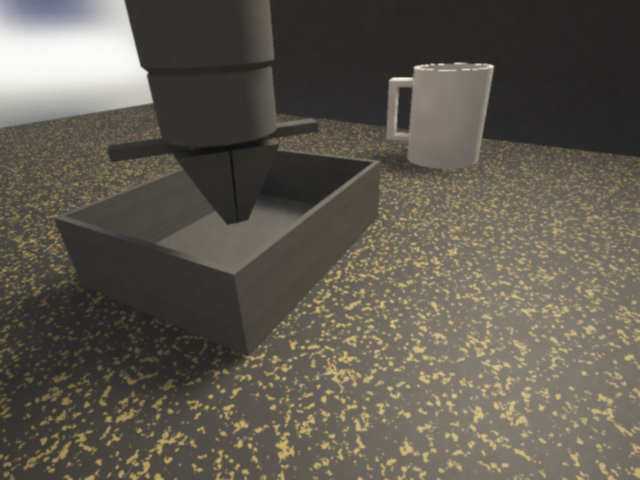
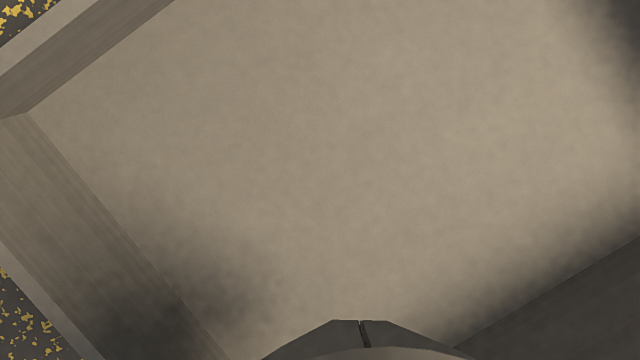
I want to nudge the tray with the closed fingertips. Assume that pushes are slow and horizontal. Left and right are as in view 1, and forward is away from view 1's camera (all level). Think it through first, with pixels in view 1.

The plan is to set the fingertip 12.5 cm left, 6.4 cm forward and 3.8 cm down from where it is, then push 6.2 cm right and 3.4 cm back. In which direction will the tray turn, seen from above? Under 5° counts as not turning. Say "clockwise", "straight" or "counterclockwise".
Center of mass: (246, 227)
Path: (102, 233) to (163, 253)
Looking along the push, its line passes 4.1 cm right of the center of mass.
Pushing on the right turns it counterclockwise.
Answer: counterclockwise
